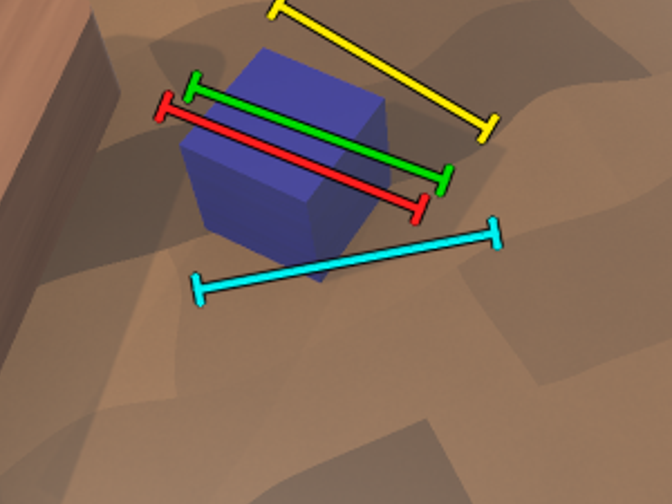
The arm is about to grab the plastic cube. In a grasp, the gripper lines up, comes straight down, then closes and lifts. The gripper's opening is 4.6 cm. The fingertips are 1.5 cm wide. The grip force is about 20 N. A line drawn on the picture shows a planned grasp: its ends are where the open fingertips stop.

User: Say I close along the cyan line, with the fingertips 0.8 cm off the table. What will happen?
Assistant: A finger catches its edge, and pushes it aside.
